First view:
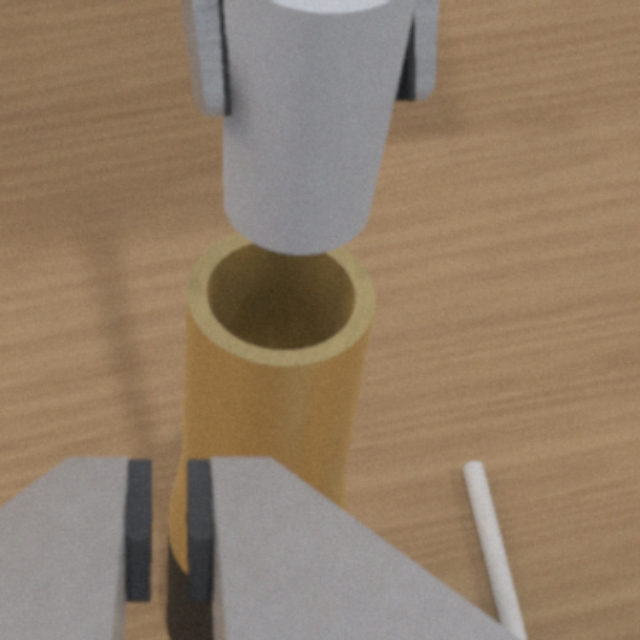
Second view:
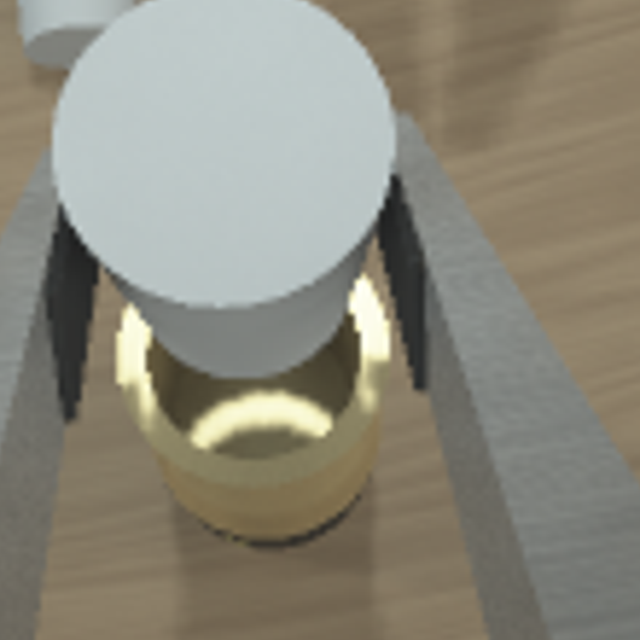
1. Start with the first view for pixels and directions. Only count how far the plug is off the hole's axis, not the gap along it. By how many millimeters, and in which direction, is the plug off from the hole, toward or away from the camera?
4 mm toward the camera
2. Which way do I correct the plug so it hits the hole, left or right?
left
